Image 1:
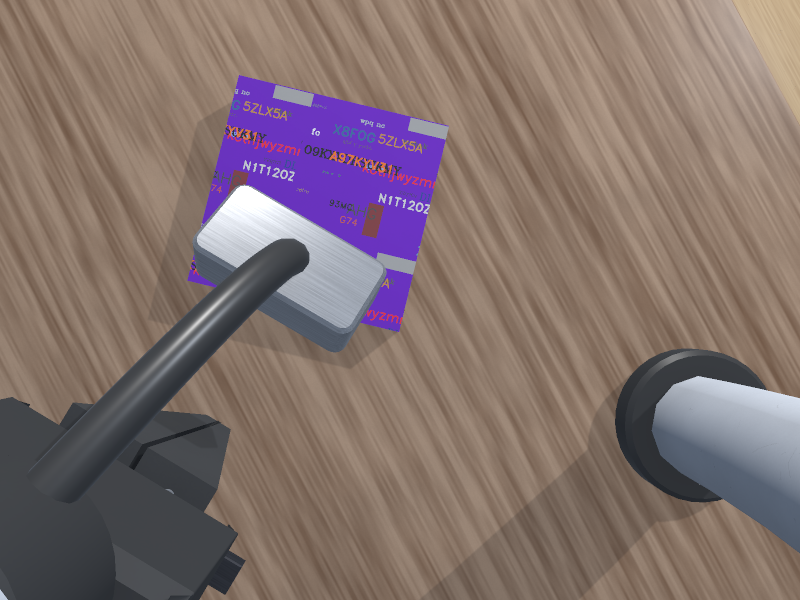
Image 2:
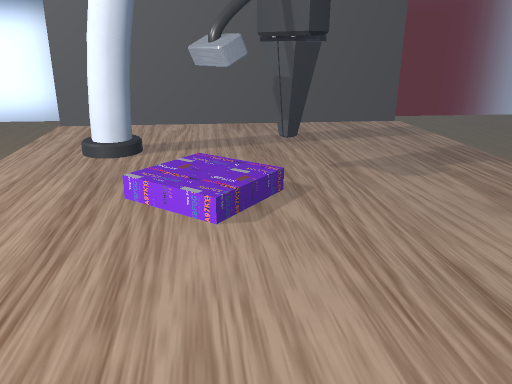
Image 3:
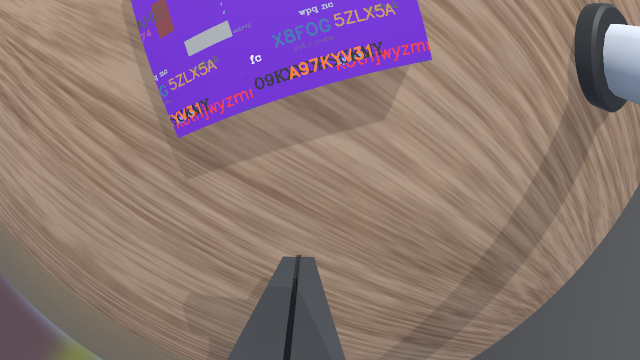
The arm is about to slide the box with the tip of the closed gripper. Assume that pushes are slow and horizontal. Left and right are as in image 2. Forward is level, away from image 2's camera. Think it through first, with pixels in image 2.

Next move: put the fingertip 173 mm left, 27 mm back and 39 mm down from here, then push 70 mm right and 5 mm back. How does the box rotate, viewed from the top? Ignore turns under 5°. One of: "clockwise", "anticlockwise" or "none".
Center of mass: (206, 182)
Path: (153, 169) to (207, 170)
Looking along the push, its line passes 71 mm left of the center of mass.
Pushing on the left turns it clockwise.
Answer: clockwise
